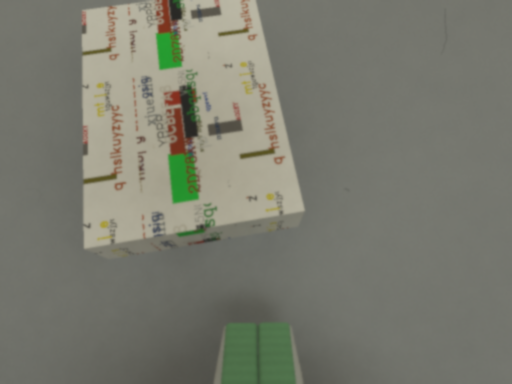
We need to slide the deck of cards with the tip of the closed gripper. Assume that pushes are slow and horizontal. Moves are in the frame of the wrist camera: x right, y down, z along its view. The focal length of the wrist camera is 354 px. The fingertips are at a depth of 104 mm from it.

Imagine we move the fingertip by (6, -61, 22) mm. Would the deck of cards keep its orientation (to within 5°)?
No

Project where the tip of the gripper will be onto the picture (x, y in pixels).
(275, 147)

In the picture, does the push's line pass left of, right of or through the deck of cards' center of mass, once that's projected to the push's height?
Right of it
